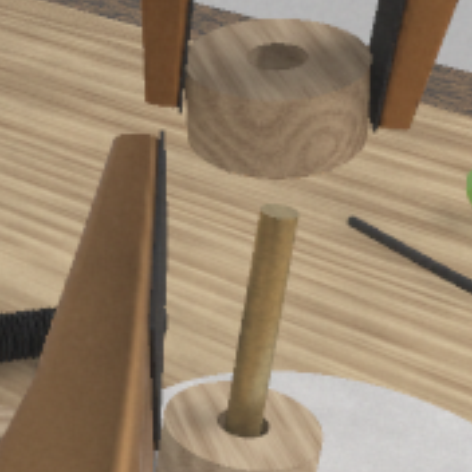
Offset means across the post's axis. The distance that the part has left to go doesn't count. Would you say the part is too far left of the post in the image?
Yes

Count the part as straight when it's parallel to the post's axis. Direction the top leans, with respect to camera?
Toward the camera.

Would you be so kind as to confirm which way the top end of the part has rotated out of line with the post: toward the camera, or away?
Toward

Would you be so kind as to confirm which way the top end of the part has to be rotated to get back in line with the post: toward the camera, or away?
Away

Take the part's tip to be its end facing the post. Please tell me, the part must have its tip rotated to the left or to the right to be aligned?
To the left.

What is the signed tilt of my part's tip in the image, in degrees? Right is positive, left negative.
8°

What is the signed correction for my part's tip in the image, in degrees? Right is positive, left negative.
-8°
